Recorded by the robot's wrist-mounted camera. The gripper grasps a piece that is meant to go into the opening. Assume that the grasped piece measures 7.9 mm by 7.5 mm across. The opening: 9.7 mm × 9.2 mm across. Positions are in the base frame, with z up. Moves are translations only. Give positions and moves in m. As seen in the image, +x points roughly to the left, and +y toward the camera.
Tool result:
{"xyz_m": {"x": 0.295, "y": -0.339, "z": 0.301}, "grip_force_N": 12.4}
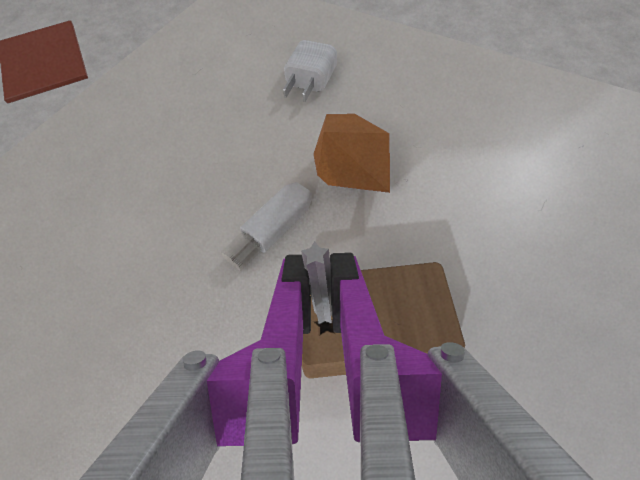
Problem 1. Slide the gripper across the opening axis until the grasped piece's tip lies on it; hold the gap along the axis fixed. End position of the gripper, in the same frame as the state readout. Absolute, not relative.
{"x": 0.295, "y": -0.339, "z": 0.301}
